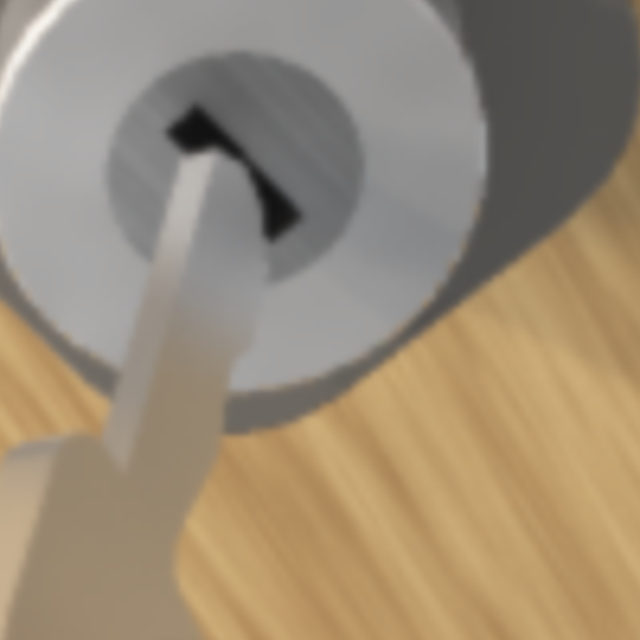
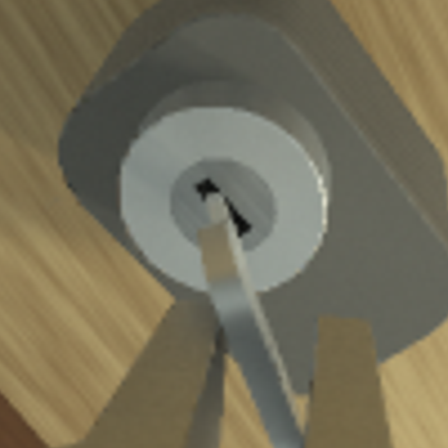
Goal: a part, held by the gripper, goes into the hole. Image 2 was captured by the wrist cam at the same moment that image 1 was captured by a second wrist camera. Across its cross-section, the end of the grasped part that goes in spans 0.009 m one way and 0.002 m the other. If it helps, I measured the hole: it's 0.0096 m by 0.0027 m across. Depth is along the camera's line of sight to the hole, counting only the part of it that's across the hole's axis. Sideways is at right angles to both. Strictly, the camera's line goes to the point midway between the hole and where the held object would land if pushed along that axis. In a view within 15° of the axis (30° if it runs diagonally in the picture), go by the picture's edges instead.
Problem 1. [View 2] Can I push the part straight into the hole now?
Not yet. Tilt the part's tail end 8.5 deg left and 11.5 deg farther from the camera, pivoting on its tip. Twist it 20.4 deg counterclockwise, as seen from its tail end. Then guide it straight in.
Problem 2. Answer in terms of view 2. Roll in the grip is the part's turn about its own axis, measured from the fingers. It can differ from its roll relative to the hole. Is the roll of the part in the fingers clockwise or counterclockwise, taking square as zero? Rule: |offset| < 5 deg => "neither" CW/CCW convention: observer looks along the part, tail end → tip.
Counterclockwise
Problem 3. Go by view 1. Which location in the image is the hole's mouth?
(234, 174)
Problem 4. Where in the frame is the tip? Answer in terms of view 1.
(235, 188)
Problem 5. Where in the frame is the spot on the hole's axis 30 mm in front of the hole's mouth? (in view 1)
(257, 434)
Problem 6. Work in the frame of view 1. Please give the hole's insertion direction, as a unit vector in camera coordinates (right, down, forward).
[0.01, -0.62, 0.79]
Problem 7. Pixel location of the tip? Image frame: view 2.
(222, 213)
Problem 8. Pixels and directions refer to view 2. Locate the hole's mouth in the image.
(223, 208)
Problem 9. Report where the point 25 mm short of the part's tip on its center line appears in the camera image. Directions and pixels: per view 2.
(237, 277)
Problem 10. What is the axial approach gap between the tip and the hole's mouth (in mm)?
2
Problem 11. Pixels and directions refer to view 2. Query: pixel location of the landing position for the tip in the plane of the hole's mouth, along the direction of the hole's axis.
(223, 207)
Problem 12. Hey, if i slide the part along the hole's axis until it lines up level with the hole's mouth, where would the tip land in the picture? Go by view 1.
(234, 174)
